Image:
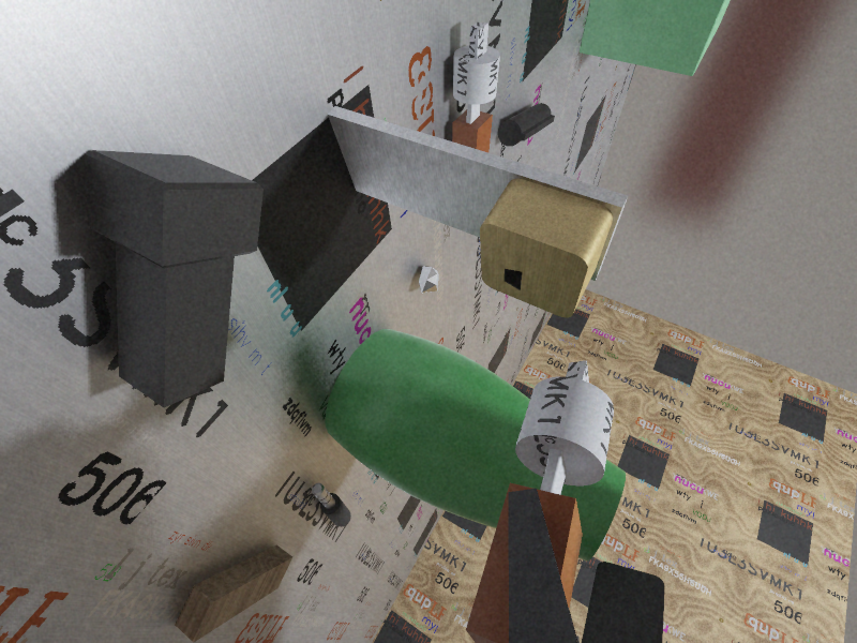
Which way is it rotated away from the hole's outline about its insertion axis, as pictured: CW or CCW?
CCW

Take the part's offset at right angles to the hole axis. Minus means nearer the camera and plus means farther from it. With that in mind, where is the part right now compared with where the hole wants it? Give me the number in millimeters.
-2 mm

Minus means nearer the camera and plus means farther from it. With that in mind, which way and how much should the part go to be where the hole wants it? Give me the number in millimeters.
+2 mm

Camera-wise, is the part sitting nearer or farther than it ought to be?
nearer

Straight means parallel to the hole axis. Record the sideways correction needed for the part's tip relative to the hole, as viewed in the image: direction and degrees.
Right, 6.4°

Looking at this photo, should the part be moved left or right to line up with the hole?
It should be moved left.

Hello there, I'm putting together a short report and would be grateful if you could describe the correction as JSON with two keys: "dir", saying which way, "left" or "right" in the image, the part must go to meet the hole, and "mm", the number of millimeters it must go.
{"dir": "left", "mm": 26}

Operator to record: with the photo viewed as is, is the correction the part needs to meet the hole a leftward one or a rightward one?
Leftward

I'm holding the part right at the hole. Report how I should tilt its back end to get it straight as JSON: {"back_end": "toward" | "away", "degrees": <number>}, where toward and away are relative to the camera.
{"back_end": "away", "degrees": 18.1}

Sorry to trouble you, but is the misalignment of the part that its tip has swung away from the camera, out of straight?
Yes
